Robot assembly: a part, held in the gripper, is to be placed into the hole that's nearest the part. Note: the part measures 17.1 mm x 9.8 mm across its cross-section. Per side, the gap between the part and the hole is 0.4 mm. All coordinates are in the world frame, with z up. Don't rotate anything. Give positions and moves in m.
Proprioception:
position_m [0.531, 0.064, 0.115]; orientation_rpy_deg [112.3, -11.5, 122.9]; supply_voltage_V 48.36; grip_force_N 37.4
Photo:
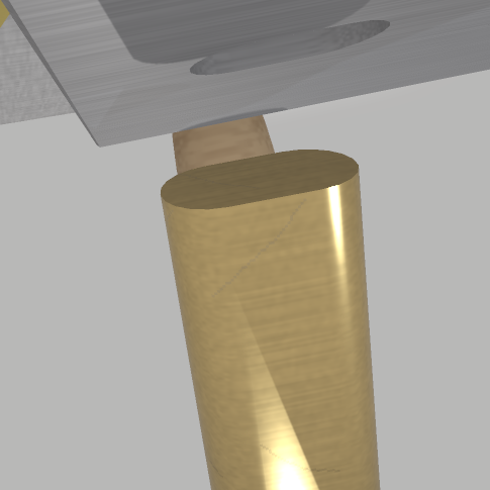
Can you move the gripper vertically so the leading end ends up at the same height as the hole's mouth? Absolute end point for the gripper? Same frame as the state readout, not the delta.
[0.531, 0.064, 0.105]
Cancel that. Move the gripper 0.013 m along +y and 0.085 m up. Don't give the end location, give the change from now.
[0.000, 0.013, 0.085]
